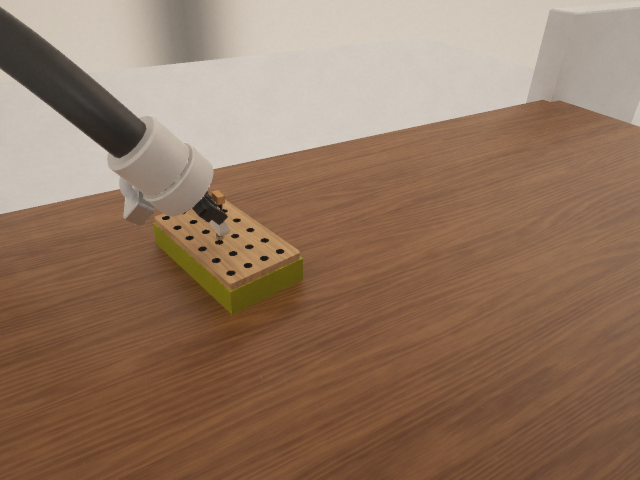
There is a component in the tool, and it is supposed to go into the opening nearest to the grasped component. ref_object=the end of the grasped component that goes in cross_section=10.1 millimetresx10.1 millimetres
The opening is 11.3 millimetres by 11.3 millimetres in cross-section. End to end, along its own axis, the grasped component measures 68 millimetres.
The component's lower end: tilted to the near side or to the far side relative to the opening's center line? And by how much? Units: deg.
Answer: far side, 3.0°
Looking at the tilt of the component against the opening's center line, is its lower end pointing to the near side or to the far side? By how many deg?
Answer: far side, 3.0°
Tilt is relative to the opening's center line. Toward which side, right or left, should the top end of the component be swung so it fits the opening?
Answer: left
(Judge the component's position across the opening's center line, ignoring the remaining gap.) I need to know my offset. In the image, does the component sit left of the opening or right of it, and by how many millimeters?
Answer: Right of it, 2.0 mm
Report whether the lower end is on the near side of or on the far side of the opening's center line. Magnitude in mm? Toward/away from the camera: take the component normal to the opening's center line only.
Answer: Unclear from this view: somewhere between 9.0 mm to the near side and 2.0 mm to the far side. A closer look or another angle would help.
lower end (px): x=220, y=238
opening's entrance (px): x=219, y=242
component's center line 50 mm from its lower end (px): x=218, y=206
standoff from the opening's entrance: 7.9 mm
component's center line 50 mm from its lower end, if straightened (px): x=217, y=205
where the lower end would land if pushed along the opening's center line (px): x=220, y=243
